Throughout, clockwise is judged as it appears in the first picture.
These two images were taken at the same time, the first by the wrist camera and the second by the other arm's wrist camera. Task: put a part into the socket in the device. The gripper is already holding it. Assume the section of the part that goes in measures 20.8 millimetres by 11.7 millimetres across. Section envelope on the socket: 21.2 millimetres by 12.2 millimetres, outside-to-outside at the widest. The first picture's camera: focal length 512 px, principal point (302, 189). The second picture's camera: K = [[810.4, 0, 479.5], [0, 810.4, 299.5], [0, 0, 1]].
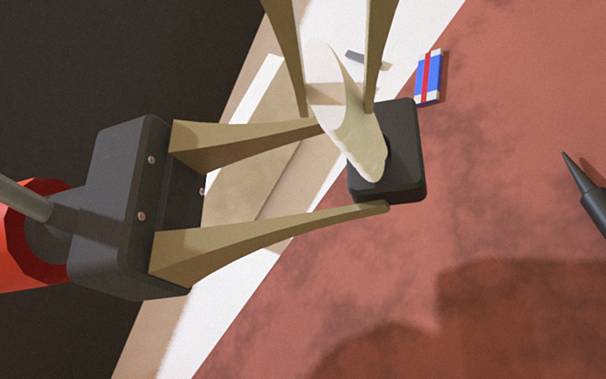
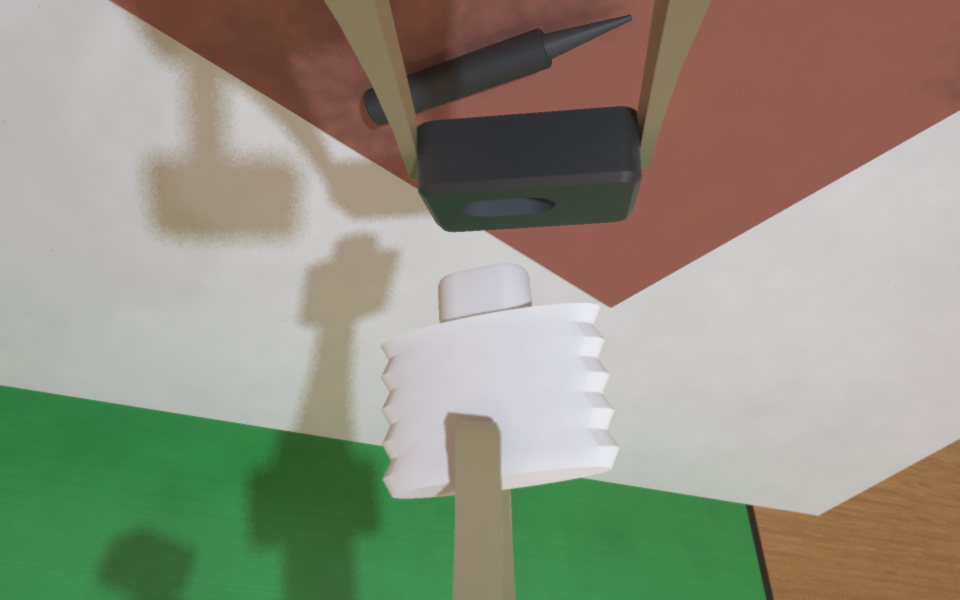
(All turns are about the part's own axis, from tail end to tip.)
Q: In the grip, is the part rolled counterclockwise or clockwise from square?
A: Counterclockwise
